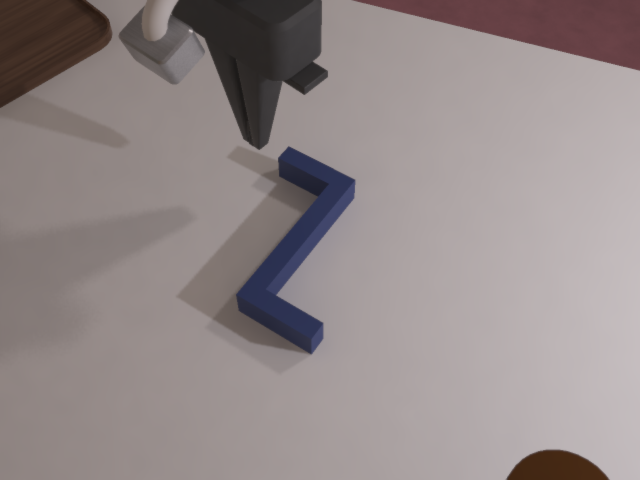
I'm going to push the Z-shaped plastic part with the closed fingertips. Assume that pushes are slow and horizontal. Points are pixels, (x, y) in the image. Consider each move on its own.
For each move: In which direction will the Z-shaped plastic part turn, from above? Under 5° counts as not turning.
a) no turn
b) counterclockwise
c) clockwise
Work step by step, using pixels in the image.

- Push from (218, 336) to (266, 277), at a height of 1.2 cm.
Center of mass: (299, 242)
Looking along the push, its line passes 0.3 cm left of the center of mass.
That leaves almost no lever to turn it.
Answer: a

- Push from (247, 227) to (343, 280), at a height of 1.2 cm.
Center of mass: (299, 242)
Looking along the push, its line passes 1.0 cm right of the center of mass.
Pushing on the right turns it counterclockwise.
Answer: b

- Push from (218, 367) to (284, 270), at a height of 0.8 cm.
Center of mass: (299, 242)
Looking along the push, its line passes 0.1 cm right of the center of mass.
That leaves almost no lever to turn it.
Answer: a
